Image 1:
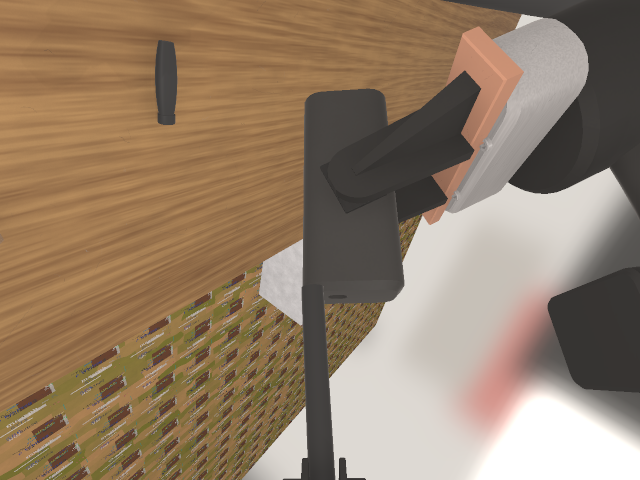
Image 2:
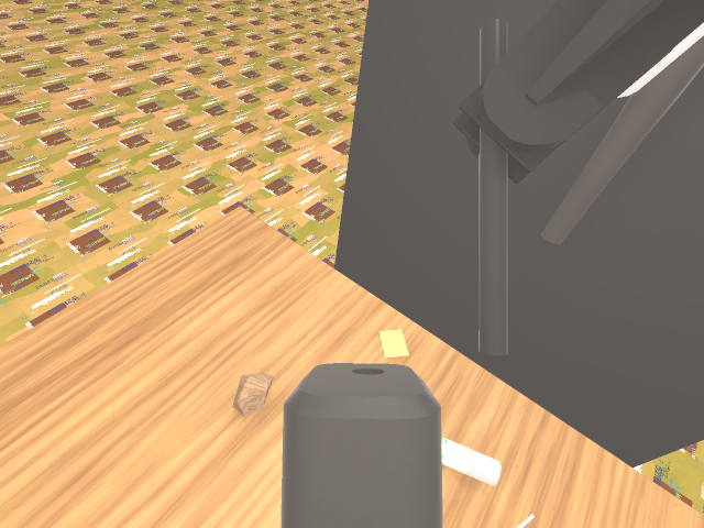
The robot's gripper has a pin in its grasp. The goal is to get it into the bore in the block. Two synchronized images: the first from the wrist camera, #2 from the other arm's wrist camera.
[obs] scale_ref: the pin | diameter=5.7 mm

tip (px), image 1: [312, 287]
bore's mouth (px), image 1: [337, 297]
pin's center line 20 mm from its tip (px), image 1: [316, 369]
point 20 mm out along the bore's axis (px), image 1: [339, 361]
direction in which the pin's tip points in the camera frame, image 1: [-0.06, -0.92, 0.39]
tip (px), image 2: [493, 352]
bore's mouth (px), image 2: [368, 371]
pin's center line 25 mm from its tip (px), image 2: [493, 233]
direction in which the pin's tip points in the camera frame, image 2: [-0.02, 1.00, -0.04]
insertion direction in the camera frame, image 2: [-0.01, 1.00, -0.09]
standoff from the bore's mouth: 3.0 mm
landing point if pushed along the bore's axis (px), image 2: [493, 367]
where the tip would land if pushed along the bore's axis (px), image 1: [312, 275]
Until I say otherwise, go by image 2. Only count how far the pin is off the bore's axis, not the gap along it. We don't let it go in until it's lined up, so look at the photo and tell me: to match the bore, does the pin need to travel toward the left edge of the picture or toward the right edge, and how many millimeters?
Toward the left edge, 24.8 mm
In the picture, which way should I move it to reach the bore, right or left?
left
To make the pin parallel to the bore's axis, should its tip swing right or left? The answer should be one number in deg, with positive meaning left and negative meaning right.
-1
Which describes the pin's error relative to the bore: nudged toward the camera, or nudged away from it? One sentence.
It's nudged away from the camera.
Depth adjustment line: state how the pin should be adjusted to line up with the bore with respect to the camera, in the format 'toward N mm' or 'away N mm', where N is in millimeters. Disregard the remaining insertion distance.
toward 10.4 mm
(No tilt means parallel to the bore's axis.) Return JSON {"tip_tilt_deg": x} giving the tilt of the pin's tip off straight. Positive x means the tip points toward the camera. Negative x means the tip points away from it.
{"tip_tilt_deg": -3}
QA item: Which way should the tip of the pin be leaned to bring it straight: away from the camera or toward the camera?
The tip should be leaned 3° toward the camera.
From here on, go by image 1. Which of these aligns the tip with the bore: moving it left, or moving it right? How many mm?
7.3 mm right
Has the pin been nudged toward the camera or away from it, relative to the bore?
Toward it
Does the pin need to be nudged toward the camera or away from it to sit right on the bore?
Away from it
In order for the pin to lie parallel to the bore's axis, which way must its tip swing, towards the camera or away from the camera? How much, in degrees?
1° towards
